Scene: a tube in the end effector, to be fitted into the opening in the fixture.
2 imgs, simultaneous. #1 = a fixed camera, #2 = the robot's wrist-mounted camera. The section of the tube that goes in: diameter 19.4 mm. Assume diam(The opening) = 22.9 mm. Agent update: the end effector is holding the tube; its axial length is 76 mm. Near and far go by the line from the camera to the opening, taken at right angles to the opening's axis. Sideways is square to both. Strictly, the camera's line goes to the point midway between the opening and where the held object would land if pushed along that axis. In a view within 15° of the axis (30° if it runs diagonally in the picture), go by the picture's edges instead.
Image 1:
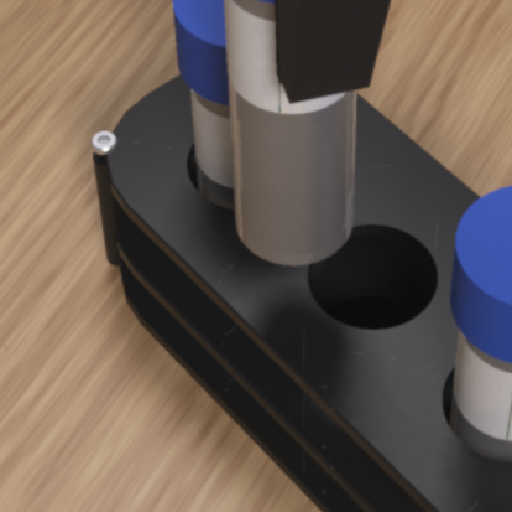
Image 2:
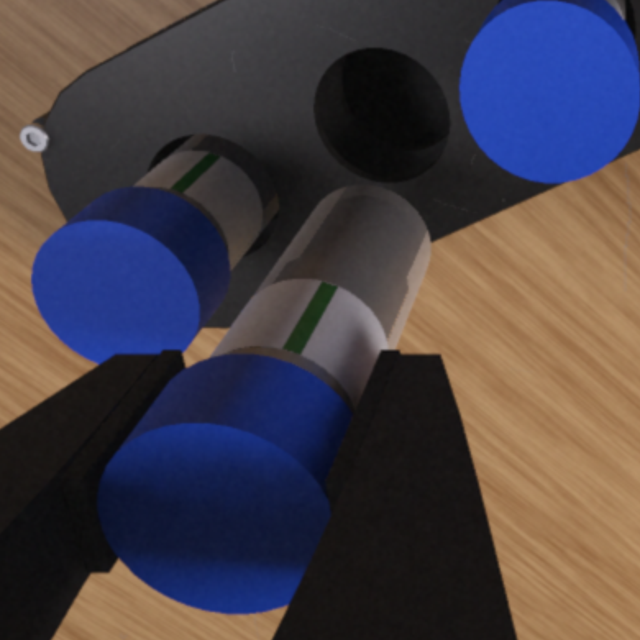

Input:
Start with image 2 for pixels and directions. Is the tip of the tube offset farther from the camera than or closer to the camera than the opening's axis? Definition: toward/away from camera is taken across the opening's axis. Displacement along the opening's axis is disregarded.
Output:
Farther

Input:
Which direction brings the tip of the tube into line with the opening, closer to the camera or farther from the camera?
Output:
Closer
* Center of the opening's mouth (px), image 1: (372, 275)
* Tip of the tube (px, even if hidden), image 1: (294, 222)
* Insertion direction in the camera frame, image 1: [-0.02, 0.68, 0.73]
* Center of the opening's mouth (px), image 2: (382, 117)
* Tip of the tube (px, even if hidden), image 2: (370, 241)
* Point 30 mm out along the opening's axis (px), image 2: (342, 173)
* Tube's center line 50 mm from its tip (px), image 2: (287, 396)
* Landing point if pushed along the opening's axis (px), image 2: (393, 198)
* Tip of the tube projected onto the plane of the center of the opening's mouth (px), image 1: (295, 296)

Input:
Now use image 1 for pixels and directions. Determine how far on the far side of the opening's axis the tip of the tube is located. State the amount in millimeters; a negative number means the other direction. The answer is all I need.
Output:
-4.6
